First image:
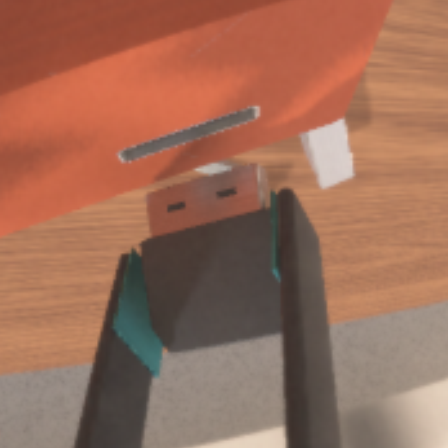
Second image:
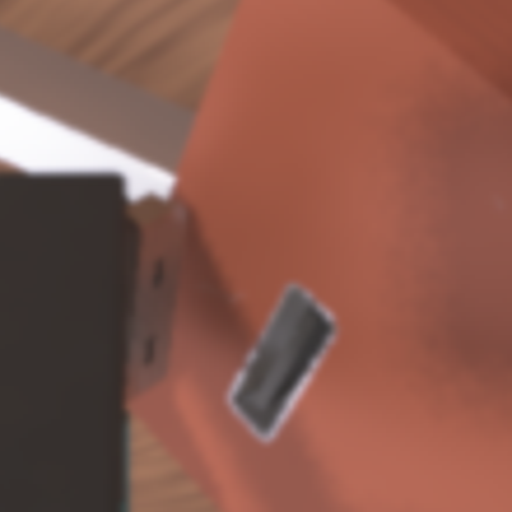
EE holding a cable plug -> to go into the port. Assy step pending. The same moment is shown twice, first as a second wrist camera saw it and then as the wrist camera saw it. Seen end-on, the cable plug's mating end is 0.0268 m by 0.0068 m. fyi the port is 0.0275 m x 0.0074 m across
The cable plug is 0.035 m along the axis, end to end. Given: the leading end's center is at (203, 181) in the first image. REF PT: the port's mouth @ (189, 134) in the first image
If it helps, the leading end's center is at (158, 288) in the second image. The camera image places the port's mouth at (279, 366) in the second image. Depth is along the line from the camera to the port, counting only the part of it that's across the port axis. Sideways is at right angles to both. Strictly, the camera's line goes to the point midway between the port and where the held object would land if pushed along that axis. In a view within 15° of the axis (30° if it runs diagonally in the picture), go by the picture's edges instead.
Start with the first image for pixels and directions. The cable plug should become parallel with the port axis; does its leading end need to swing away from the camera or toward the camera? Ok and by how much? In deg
toward, 3°
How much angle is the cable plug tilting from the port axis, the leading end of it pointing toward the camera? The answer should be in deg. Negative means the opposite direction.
-3
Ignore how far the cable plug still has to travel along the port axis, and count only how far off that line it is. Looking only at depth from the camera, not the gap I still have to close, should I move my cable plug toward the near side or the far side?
Toward the near side.
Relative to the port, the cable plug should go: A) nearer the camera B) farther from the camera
A
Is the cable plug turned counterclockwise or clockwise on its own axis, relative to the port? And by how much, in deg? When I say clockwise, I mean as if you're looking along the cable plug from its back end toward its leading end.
counterclockwise, 20°
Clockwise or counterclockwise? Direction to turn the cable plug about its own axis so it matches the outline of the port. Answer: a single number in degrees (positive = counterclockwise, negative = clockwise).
-20
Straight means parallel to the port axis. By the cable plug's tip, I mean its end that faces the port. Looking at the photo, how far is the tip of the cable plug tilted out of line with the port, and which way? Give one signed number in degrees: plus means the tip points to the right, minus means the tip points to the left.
9°
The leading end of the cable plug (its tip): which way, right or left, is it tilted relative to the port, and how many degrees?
Right, 9°
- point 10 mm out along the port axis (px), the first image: (205, 182)
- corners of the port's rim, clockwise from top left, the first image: (118, 151), (256, 105), (256, 118), (125, 162)
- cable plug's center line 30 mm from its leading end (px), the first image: (226, 319)
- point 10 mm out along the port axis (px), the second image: (225, 403)
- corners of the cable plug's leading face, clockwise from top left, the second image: (147, 188), (189, 207), (167, 381), (130, 360)
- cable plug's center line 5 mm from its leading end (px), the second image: (133, 302)
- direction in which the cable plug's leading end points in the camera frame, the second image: [0.65, -0.32, 0.69]
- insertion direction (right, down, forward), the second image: [0.73, -0.39, 0.55]
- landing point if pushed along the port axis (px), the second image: (186, 271)
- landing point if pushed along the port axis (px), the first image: (196, 159)
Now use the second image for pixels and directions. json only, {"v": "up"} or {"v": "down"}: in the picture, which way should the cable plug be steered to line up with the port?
{"v": "down"}
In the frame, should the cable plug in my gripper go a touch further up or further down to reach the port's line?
down
